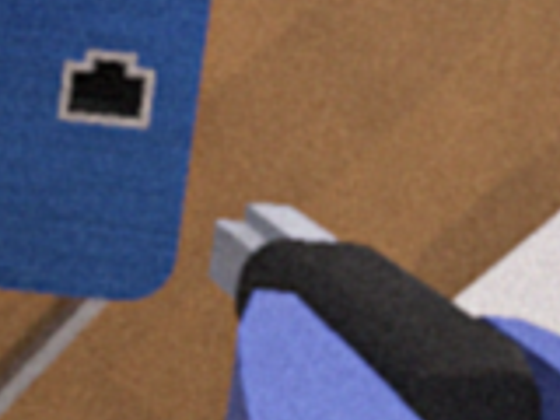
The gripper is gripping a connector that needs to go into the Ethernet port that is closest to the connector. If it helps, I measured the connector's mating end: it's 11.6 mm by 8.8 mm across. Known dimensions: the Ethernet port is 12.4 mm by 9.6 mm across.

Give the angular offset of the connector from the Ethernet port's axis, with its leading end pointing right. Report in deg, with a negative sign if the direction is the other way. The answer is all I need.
-7

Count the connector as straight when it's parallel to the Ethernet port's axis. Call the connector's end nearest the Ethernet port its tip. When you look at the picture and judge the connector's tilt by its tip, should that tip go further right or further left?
The tip should go further right.

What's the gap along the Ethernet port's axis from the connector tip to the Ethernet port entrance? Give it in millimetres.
Unclear when looking along the axis: about 72 to 102 mm. A look from the side would settle it.
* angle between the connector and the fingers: 7°

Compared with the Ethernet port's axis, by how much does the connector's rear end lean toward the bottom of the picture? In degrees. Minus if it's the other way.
0

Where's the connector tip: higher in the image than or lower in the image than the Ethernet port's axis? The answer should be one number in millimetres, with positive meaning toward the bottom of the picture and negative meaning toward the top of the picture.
+0.6
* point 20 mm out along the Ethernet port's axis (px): [127, 119]
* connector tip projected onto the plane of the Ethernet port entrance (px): [126, 98]
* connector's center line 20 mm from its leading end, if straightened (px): [309, 306]
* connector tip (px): [260, 251]
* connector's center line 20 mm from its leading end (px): [331, 307]
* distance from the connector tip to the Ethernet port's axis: 3.4 mm
